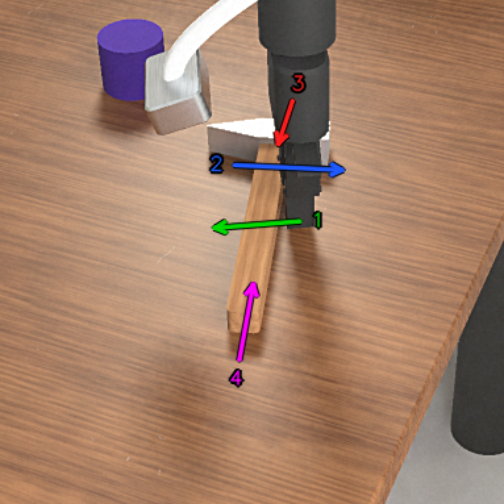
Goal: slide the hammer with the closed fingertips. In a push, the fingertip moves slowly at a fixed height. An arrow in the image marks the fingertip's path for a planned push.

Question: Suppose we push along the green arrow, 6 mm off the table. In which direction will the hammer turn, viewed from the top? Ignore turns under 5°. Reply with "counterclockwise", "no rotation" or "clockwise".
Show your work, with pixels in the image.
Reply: The push goes from (299, 221) to (214, 227).
In the image, it goes mostly left.
The center of mass is at (277, 151). Projected to the push's height, it's at (278, 157).
The push's line passes below the center of mass.
Pushing left, below the center of mass, turns it clockwise.
Answer: clockwise
